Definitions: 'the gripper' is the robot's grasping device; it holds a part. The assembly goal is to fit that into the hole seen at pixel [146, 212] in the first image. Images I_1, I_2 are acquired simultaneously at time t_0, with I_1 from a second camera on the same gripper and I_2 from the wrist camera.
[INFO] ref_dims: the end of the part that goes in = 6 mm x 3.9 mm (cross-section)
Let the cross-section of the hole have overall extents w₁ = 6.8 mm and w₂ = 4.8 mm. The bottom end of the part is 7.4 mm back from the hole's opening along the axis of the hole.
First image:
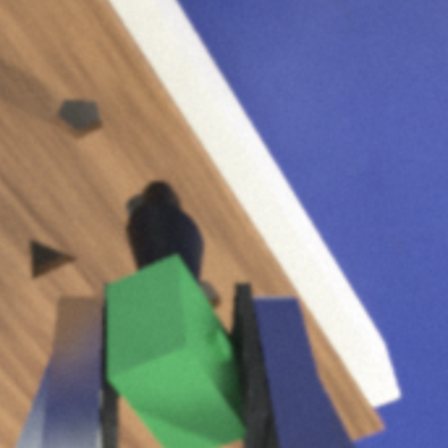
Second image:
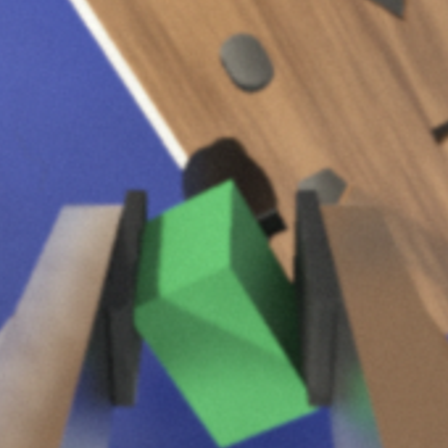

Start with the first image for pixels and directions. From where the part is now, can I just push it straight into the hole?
No. Shift the part 2 mm left and 8 mm away from the camera. Then slide it straight in.
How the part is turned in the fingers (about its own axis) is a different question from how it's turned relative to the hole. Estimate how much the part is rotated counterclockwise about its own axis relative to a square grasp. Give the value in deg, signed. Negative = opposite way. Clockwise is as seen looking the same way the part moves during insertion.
+29
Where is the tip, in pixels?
(161, 197)
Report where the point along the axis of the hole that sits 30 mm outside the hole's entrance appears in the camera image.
(153, 376)
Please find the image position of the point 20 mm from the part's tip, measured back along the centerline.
(171, 305)
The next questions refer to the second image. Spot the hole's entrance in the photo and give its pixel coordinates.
(247, 63)
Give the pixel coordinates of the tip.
(231, 160)
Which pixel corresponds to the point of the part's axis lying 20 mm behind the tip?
(228, 259)
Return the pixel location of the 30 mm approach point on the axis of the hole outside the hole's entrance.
(251, 184)
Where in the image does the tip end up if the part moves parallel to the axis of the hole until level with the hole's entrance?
(231, 133)
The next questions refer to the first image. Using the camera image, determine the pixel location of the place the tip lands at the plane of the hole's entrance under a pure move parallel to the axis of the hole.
(159, 164)
